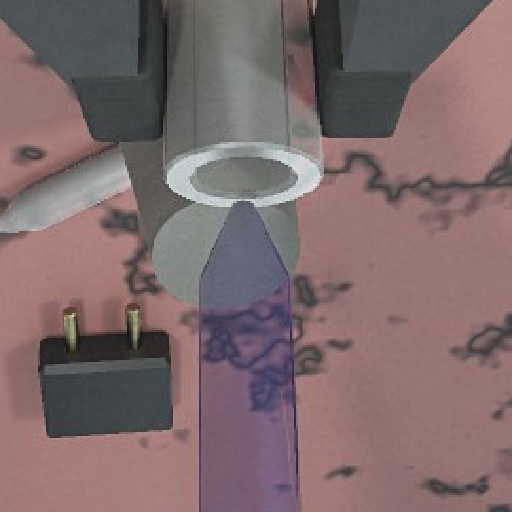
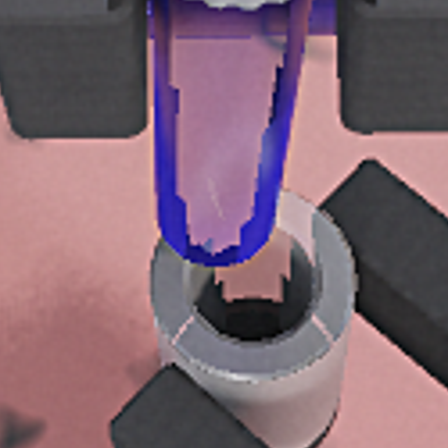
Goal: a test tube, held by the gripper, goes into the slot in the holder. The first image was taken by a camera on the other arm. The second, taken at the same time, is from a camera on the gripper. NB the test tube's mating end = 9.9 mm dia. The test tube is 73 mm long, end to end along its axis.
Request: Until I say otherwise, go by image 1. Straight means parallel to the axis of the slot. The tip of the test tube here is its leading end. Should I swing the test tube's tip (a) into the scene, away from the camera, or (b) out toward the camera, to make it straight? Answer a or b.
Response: b
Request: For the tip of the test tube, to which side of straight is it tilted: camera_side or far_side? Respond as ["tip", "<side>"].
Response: ["tip", "far_side"]
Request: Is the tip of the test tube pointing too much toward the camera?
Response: No
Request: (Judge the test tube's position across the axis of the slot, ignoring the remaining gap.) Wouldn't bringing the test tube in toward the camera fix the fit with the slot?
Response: Yes
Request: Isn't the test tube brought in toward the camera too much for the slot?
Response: No
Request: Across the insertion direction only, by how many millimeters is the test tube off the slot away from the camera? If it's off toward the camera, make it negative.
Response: +4.5 mm
